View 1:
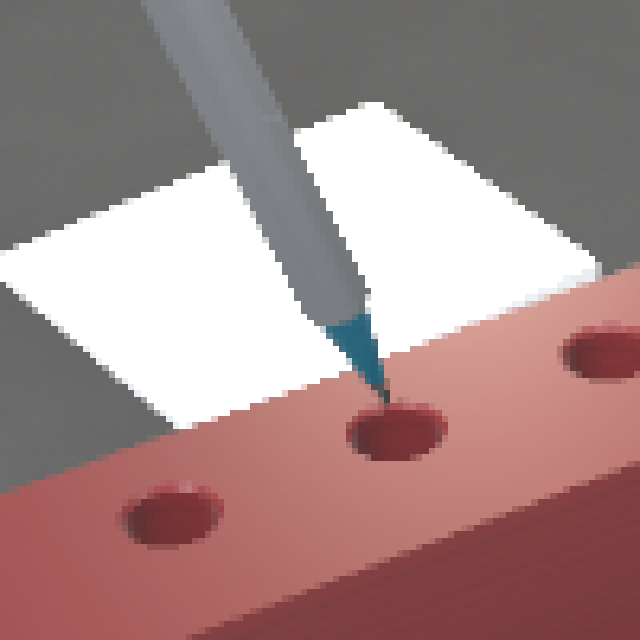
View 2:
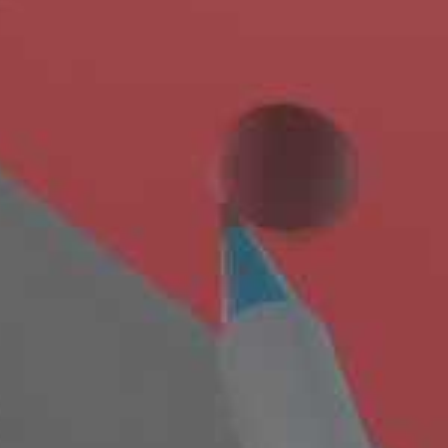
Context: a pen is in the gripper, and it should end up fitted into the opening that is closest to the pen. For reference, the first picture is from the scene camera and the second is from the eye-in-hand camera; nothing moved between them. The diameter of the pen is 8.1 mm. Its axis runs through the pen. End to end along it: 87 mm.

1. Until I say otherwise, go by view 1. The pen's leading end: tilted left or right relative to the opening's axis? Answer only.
right
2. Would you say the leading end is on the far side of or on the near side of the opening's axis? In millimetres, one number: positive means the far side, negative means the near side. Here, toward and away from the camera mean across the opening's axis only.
5.3
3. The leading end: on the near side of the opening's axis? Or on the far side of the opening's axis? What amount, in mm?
far side, 5.3 mm
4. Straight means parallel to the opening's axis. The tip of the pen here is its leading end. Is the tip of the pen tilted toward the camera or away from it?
away
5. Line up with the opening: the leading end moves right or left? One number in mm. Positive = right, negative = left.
0.6
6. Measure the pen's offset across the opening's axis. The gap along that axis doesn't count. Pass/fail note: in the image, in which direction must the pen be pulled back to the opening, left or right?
Right
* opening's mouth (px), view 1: [396, 431]
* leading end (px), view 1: [388, 403]
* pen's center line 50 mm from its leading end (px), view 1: [232, 97]
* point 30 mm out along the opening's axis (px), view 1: [374, 218]
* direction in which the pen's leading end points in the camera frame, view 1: [0.19, 0.64, 0.75]
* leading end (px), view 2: [225, 207]
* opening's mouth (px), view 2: [283, 173]
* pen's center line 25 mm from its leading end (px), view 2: [294, 413]
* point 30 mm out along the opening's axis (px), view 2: [272, 359]
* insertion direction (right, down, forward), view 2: [-0.07, -0.59, 0.80]
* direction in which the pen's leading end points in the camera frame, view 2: [-0.28, -0.71, 0.64]
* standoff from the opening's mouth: 0.3 mm
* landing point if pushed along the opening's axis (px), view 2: [225, 205]
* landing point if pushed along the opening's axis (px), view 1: [388, 405]
